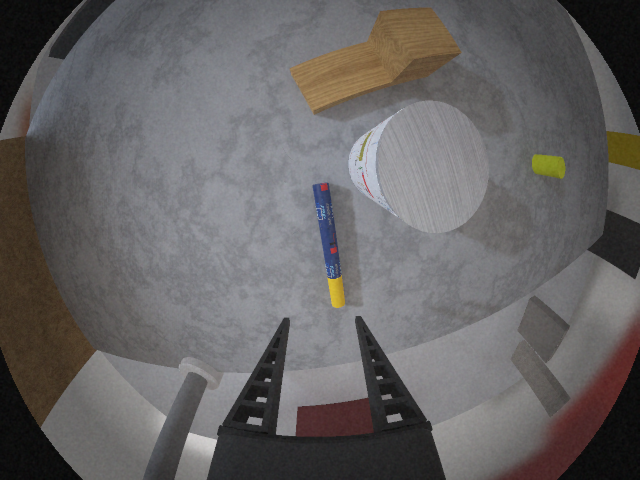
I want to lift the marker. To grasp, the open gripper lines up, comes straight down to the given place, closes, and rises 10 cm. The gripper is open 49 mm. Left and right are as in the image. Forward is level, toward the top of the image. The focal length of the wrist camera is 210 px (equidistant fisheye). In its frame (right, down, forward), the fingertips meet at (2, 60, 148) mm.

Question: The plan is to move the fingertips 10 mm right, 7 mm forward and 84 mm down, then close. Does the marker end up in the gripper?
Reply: Yes.
